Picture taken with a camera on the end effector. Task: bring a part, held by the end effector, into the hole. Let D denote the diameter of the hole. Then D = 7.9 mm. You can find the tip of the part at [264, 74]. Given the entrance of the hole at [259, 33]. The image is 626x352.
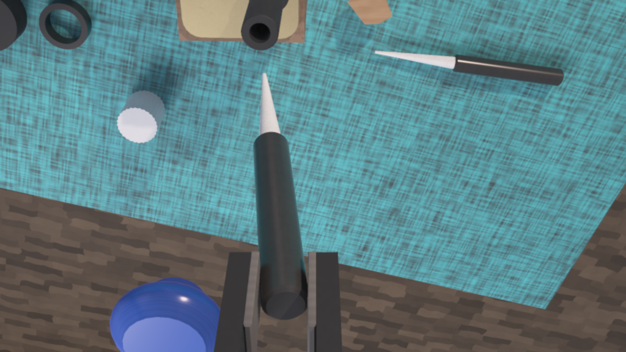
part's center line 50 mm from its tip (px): [271, 154]
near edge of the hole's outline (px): [261, 23]
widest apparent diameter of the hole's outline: 22 px
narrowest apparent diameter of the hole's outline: 20 px
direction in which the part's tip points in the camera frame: [-0.10, -0.56, 0.82]
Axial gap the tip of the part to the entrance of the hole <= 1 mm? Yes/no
no
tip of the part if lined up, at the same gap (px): [252, 65]
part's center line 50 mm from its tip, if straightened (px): [250, 151]
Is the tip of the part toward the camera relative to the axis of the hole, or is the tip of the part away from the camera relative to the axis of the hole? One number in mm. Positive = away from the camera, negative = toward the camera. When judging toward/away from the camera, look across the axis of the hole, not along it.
2.4
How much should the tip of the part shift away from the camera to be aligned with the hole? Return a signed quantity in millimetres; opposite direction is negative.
-2.4
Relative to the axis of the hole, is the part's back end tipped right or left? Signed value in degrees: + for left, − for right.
-7
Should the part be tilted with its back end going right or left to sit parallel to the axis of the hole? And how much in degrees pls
left, 7°
